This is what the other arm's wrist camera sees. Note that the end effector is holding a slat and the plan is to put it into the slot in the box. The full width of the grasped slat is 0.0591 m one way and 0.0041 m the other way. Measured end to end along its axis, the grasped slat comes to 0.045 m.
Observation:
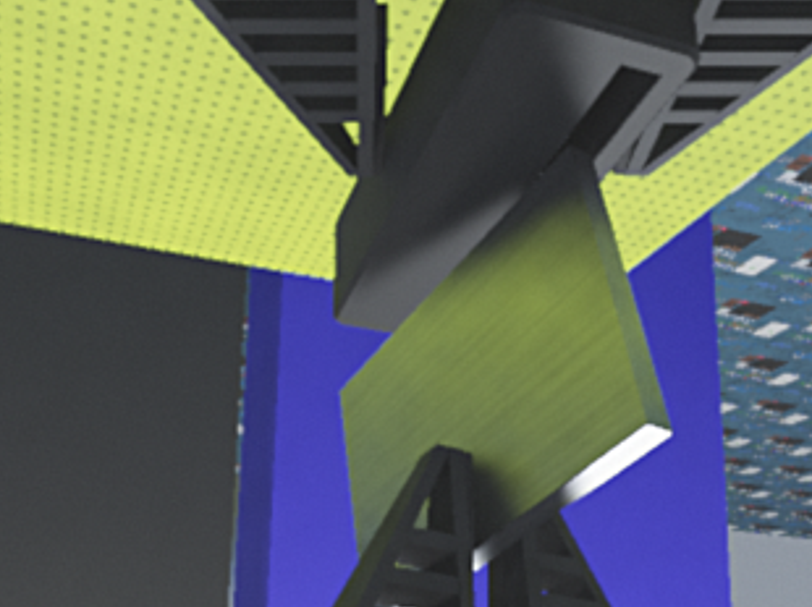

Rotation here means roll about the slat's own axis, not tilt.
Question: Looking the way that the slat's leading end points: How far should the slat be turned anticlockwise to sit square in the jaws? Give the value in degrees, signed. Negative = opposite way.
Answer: 6
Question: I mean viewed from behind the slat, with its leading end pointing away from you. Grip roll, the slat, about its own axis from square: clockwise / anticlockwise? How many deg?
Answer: 6 deg clockwise
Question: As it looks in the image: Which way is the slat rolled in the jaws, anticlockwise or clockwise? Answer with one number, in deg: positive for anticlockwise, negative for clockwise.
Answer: -6
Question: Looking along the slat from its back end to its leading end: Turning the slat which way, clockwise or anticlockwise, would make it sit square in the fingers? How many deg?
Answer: 6 deg anticlockwise
